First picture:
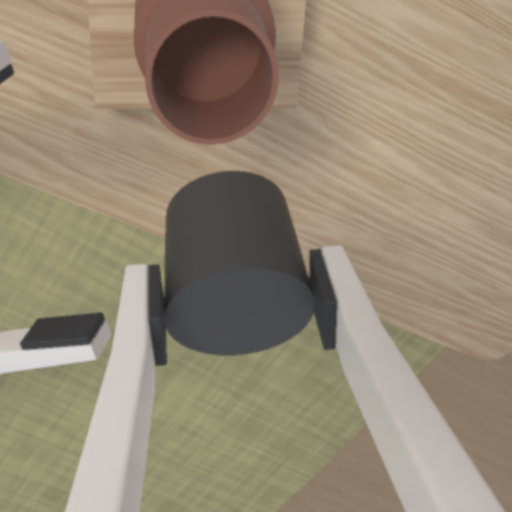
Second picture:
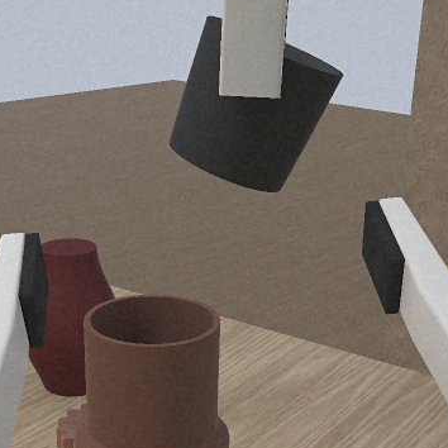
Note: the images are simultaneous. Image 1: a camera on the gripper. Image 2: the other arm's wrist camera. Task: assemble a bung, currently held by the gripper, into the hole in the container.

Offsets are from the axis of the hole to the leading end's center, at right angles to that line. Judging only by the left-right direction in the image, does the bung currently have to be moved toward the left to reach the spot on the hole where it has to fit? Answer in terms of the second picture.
Yes
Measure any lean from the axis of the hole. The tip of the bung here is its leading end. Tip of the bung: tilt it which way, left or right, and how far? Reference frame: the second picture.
21° to the right
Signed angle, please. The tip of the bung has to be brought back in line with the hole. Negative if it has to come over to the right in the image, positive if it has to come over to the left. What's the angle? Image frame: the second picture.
-21°
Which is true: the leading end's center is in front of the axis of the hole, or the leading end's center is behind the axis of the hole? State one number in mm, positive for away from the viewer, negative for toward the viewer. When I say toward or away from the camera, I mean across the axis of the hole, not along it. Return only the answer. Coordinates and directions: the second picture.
-2.1
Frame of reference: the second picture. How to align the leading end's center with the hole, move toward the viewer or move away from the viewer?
Away
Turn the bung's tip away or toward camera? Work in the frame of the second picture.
toward
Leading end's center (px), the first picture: (226, 214)
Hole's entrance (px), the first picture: (212, 80)
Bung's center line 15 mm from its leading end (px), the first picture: (233, 269)
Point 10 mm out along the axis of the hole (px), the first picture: (214, 95)
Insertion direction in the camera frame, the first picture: [-0.06, -0.62, 0.78]
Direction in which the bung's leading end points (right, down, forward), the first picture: [-0.09, -0.86, 0.51]
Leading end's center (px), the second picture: (225, 164)
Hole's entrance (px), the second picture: (152, 318)
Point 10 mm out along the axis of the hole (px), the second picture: (152, 278)
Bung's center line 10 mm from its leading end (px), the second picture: (243, 121)
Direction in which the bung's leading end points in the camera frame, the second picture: [-0.36, 0.84, 0.41]
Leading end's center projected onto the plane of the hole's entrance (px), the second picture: (220, 323)
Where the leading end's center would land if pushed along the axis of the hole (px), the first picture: (215, 145)
